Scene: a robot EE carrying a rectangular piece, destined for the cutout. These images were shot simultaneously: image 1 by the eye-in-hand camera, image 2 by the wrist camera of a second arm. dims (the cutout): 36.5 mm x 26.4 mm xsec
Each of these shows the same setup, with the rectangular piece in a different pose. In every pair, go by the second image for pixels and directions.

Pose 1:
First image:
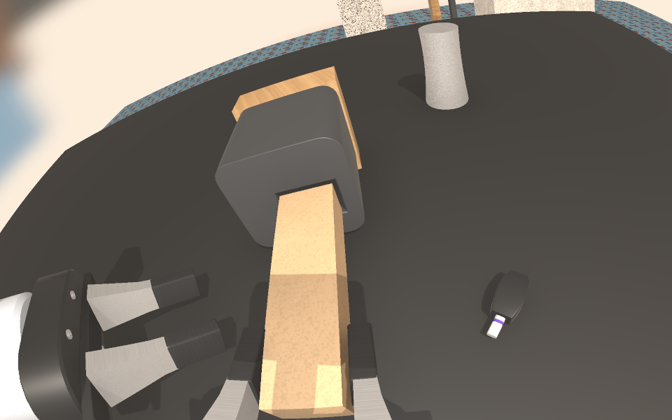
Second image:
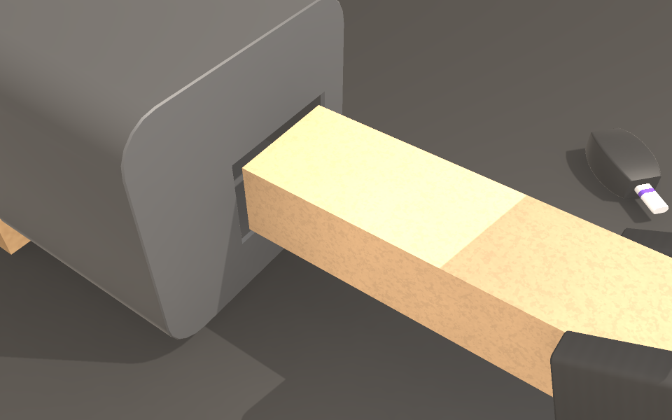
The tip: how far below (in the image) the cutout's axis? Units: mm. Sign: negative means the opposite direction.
0
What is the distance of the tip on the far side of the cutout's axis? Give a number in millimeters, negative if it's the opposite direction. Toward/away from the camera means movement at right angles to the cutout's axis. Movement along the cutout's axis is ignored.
0
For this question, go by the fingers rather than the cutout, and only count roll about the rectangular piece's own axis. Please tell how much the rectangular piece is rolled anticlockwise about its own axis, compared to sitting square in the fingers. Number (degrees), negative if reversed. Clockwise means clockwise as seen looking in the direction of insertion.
11
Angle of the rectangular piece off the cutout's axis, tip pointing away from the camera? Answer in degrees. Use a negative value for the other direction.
0
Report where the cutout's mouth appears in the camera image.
(283, 167)
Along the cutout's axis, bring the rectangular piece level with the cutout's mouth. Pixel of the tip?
(283, 166)

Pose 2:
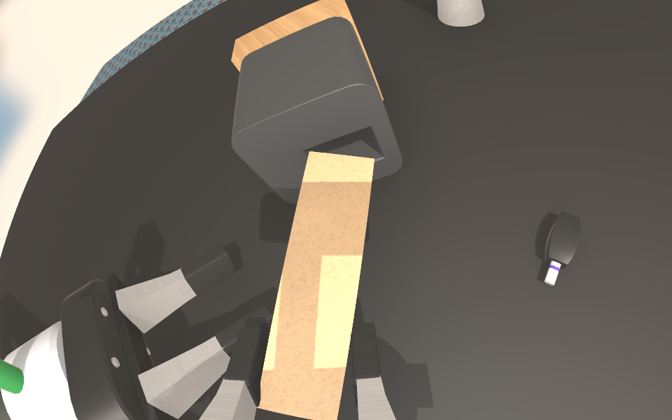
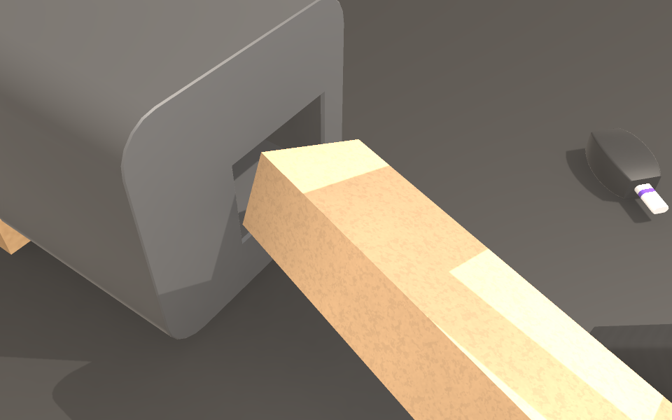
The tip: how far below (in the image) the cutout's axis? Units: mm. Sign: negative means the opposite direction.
1
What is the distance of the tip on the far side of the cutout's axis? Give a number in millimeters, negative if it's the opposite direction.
-3
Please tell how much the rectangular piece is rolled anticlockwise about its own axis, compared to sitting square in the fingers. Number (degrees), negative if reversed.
-2
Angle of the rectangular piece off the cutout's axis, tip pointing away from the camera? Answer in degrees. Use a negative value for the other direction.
11
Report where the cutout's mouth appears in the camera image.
(283, 167)
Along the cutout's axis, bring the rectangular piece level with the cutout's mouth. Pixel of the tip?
(277, 168)

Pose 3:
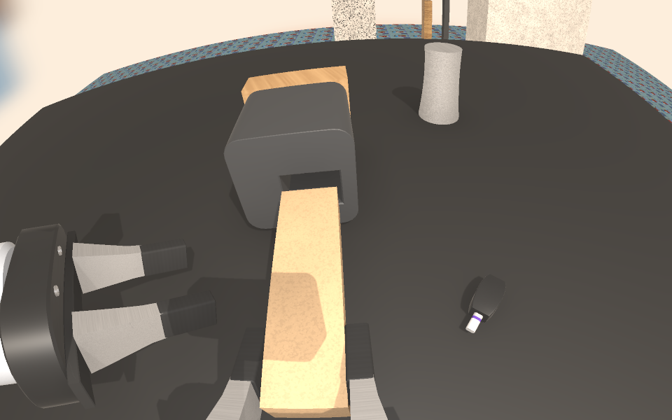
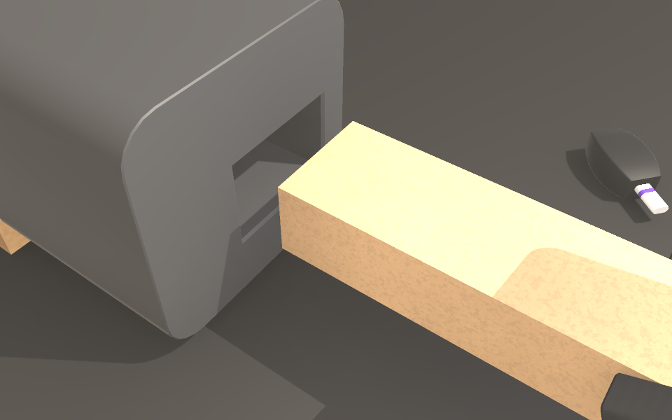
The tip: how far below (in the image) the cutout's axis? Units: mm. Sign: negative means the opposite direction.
0
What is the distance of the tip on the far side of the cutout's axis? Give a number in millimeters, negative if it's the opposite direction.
0
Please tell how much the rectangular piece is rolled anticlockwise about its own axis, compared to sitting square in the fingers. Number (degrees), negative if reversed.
0
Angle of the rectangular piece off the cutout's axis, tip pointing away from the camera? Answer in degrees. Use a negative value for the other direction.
0
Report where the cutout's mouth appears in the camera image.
(283, 167)
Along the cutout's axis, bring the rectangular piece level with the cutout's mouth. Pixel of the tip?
(283, 167)

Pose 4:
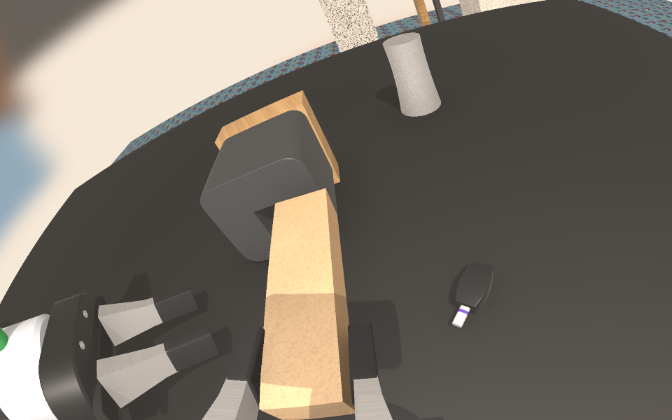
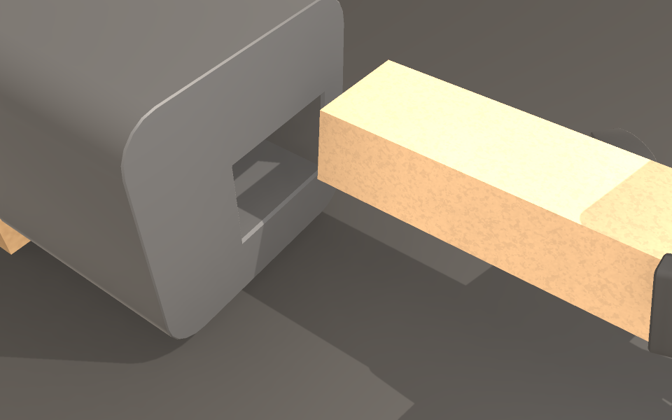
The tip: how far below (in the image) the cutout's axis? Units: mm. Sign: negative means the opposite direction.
-20
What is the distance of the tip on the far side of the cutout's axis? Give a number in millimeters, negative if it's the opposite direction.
6
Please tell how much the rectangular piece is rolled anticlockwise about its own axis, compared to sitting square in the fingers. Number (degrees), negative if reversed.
13
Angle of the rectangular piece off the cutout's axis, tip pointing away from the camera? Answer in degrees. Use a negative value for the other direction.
0
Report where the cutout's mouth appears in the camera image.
(283, 167)
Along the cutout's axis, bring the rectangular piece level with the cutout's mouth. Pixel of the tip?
(323, 105)

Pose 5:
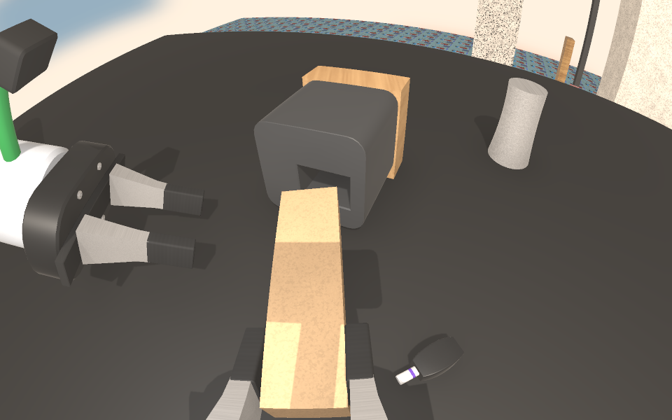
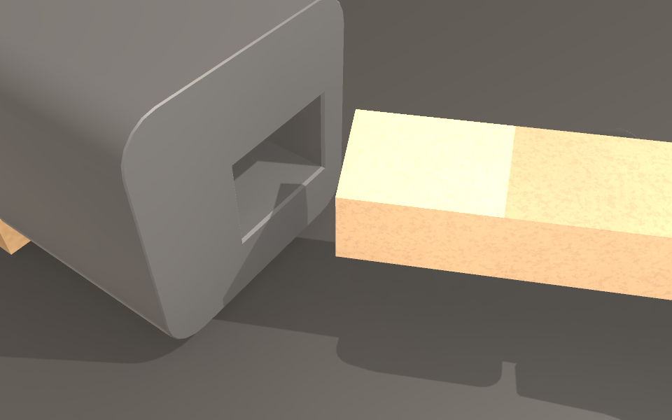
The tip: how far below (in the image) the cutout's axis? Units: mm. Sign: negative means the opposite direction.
-4
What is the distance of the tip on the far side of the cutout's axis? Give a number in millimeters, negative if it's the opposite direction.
-2
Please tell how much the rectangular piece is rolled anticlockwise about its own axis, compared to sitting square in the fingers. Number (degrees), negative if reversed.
0
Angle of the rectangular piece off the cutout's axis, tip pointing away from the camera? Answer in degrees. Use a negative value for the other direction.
-18
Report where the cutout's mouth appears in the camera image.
(283, 167)
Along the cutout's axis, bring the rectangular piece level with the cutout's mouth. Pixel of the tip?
(287, 153)
